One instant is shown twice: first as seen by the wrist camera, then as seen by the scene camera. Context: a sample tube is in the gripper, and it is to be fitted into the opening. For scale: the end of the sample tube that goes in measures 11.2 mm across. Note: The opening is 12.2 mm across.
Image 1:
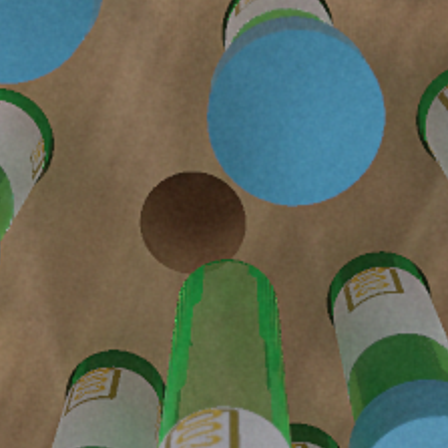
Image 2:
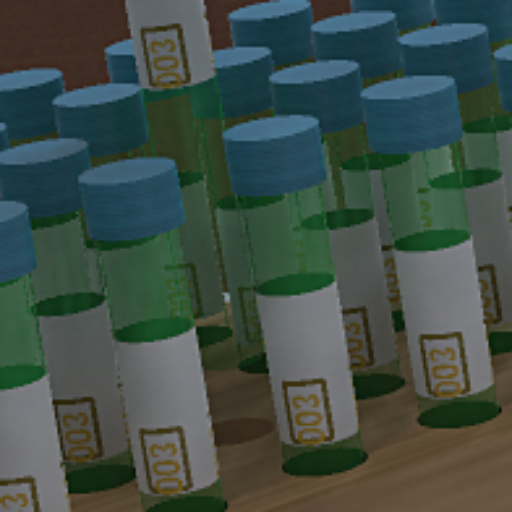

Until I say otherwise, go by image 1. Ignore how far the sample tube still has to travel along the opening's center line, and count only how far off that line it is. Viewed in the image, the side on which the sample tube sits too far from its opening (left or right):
Right

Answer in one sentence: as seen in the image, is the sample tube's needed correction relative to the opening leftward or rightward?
Its needed correction is leftward.

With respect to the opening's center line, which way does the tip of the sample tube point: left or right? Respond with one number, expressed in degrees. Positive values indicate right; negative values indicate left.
0.0

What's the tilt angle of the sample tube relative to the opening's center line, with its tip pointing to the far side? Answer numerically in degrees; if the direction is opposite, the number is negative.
+0.9

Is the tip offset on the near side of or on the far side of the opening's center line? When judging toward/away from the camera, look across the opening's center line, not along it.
far side

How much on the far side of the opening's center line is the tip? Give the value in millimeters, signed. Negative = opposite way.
+6.7
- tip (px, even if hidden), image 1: [227, 305]
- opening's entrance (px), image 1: [193, 223]
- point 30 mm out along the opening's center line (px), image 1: [183, 309]
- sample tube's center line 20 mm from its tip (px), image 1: [226, 369]
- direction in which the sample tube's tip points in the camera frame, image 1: [0.01, -0.32, 0.95]
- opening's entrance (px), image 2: [233, 431]
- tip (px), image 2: [227, 360]
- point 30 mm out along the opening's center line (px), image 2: [200, 233]
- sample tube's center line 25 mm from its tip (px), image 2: [198, 197]
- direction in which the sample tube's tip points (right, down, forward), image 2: [0.18, 0.98, 0.12]
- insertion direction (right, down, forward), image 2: [0.17, 0.98, 0.11]
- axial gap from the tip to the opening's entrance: 8.5 mm
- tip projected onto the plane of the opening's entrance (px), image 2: [236, 414]
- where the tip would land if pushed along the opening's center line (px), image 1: [228, 281]
